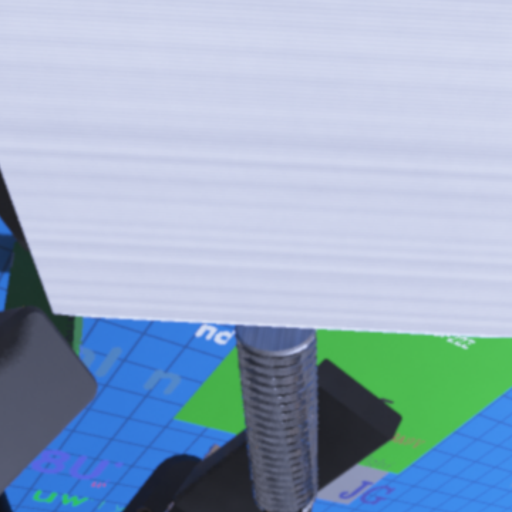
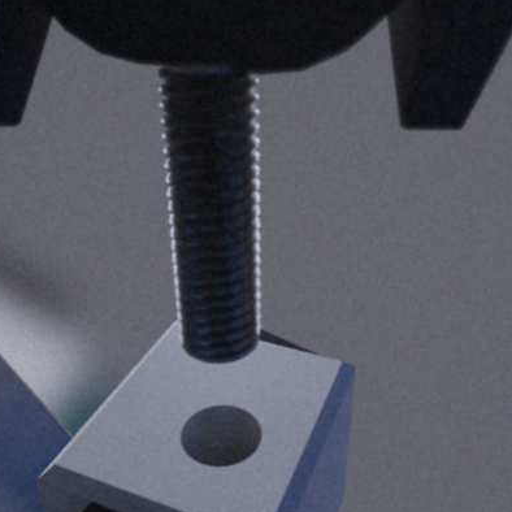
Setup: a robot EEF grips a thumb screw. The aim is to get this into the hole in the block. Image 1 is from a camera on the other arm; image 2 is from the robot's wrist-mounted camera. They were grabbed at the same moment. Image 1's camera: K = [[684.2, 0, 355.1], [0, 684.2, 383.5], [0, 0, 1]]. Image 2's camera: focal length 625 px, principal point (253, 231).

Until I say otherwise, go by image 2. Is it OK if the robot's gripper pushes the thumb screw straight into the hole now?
Yes. It's lined up and straight, so push it straight in.

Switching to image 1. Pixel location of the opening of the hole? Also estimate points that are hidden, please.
(266, 208)

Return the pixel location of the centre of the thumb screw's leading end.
(275, 324)

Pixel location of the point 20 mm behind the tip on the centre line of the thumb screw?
(281, 433)

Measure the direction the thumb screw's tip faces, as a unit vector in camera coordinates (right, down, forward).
[0.04, -0.69, -0.72]

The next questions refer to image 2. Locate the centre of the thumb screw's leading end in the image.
(220, 339)

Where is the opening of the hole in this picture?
(221, 434)

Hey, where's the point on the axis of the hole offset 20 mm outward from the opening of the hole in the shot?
(216, 312)

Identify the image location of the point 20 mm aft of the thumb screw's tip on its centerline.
(213, 191)

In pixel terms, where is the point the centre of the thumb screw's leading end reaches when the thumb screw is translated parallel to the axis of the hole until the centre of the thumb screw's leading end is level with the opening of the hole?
(223, 434)

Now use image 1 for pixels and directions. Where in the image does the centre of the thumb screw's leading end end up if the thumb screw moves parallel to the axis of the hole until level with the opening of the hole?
(268, 206)

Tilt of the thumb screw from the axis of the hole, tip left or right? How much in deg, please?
0°
